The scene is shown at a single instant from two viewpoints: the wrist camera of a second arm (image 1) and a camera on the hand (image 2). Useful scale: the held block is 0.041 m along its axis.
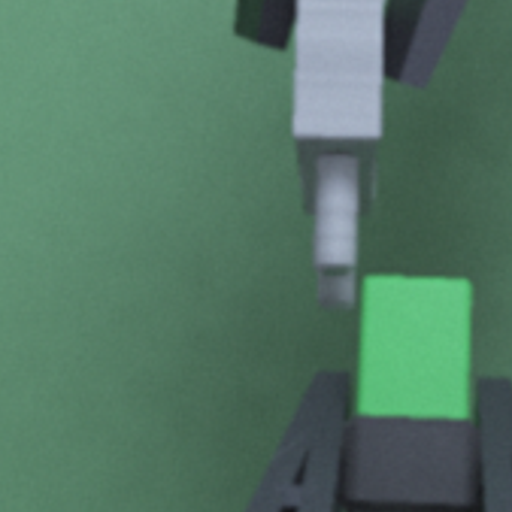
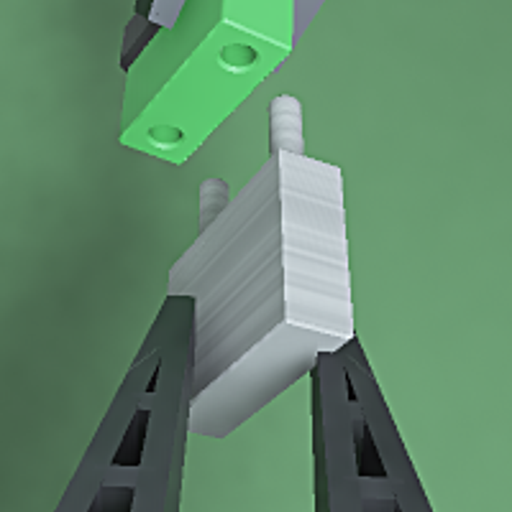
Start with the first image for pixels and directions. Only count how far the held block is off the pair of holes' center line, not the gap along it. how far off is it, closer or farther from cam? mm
farther, 2.8 mm
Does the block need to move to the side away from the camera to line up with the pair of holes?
No
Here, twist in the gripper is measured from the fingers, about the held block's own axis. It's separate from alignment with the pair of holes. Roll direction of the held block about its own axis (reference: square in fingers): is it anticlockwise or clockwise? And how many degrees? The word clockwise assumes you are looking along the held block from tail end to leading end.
clockwise, 28°
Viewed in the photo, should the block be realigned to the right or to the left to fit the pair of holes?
Right
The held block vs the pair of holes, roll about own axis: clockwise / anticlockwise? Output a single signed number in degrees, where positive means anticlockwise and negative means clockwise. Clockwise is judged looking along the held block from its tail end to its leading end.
3
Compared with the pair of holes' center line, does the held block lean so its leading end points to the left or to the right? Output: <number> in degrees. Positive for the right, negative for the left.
1
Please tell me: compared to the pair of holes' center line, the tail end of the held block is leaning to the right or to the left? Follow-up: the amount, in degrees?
left, 1°
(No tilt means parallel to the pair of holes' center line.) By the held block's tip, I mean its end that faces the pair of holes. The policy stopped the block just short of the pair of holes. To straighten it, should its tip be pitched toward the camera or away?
Its tip should be pitched toward the camera.
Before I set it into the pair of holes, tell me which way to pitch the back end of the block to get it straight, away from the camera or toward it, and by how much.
Away from the camera by 3°
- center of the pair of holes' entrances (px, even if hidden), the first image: x=415, y=314
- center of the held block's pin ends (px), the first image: x=335, y=292
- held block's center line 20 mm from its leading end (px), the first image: x=339, y=137
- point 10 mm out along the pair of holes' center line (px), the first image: x=418, y=236
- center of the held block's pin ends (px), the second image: x=247, y=146
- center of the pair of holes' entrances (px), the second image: x=199, y=99
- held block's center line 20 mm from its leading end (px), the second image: x=249, y=254
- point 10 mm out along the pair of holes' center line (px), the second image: x=195, y=152
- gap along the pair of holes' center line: 3.1 mm
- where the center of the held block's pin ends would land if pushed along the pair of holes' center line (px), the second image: x=248, y=130
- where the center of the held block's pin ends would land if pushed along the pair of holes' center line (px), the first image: x=333, y=316
